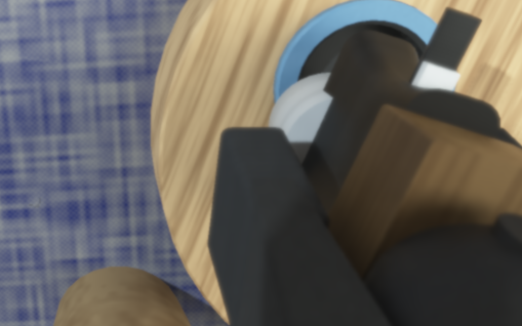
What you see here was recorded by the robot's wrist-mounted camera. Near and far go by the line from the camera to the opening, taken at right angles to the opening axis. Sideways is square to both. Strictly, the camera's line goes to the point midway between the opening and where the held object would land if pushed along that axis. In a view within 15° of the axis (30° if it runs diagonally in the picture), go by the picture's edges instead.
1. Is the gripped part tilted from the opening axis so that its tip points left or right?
Right
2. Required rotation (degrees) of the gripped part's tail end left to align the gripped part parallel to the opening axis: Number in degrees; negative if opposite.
-2
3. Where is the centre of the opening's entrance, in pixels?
[366, 86]
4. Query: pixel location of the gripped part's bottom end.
[324, 123]
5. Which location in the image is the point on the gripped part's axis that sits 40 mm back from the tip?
[451, 303]
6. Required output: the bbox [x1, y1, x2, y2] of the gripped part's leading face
[270, 73, 379, 171]
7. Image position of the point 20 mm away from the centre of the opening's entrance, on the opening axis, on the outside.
[433, 147]
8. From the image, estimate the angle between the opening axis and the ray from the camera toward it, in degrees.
31 degrees
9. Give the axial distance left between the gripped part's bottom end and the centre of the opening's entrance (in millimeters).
2.3 mm
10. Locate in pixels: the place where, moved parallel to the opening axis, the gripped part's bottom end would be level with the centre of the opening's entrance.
[319, 117]
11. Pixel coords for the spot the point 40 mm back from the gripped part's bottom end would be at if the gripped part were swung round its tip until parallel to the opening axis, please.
[475, 301]
